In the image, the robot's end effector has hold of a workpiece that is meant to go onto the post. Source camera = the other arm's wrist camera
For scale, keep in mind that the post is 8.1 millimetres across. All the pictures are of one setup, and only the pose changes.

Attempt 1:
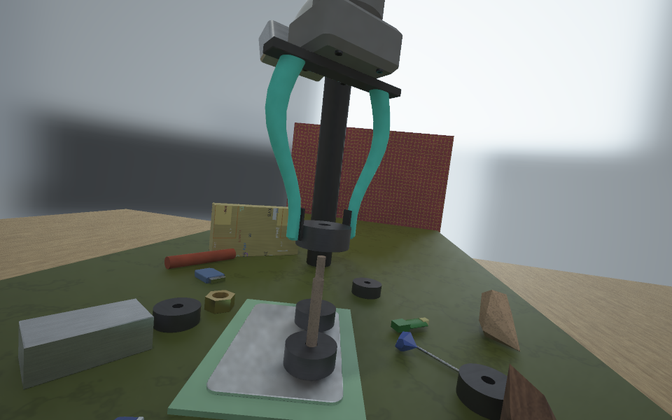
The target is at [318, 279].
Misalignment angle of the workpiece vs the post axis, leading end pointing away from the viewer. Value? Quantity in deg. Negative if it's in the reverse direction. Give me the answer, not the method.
0
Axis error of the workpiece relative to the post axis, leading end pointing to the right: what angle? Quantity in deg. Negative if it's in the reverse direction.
0

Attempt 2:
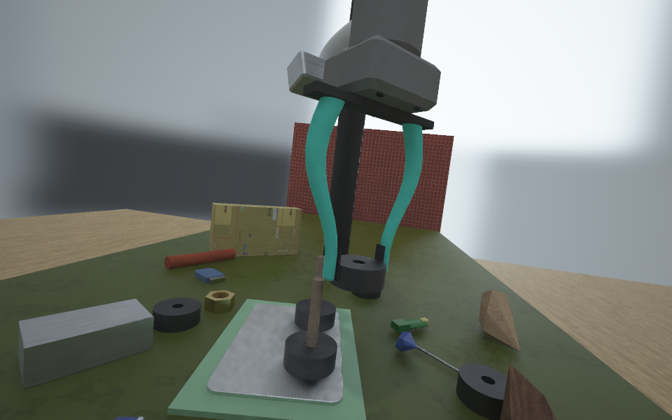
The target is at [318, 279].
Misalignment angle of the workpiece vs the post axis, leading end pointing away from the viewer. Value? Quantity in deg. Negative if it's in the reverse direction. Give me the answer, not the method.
0
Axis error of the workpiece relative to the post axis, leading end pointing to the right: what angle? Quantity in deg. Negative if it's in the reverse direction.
0

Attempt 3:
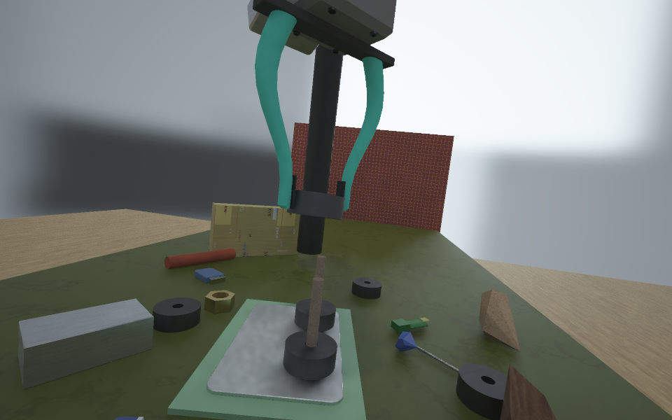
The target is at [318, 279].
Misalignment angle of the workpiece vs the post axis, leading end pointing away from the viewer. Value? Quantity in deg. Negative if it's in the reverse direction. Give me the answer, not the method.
-7
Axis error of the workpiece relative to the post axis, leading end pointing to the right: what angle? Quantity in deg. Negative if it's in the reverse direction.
-2

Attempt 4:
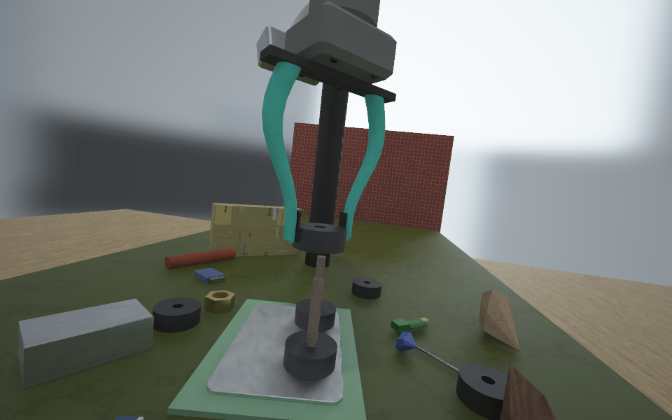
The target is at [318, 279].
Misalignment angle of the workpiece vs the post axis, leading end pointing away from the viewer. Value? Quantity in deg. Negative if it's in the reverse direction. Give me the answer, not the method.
0
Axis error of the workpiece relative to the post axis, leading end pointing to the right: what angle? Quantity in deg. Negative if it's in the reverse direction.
0

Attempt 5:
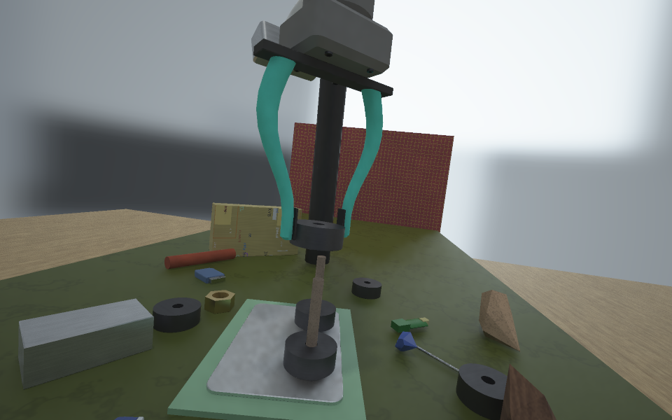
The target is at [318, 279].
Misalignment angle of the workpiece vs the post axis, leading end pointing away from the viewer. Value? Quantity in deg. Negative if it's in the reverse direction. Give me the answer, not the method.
-1
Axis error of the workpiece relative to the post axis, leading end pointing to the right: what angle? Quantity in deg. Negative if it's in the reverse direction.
-1

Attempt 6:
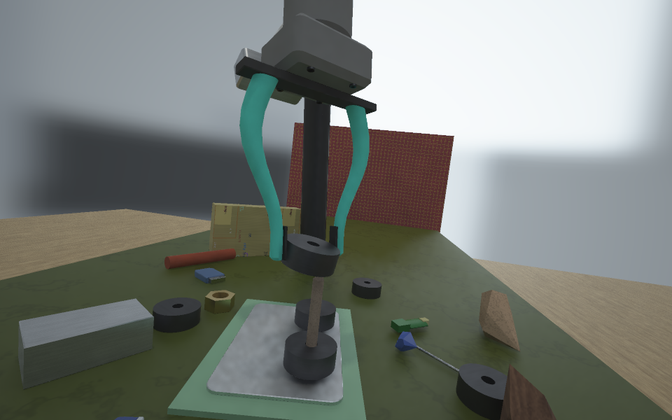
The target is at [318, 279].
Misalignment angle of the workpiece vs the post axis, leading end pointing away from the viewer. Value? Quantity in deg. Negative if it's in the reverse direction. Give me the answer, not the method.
3
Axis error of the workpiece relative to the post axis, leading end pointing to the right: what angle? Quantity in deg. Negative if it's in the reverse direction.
-11

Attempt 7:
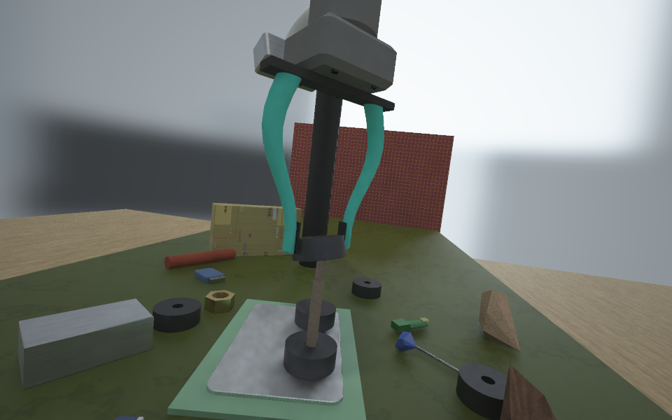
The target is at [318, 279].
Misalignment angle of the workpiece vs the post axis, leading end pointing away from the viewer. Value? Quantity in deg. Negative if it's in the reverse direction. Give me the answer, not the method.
-8
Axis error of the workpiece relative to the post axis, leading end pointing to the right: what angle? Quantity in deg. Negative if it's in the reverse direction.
10

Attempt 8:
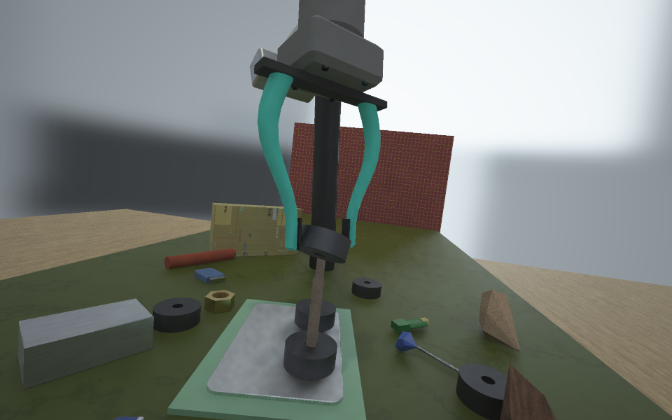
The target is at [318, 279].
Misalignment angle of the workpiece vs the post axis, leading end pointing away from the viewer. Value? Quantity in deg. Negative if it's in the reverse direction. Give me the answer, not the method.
-23
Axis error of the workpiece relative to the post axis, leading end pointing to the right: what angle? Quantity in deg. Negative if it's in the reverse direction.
-11
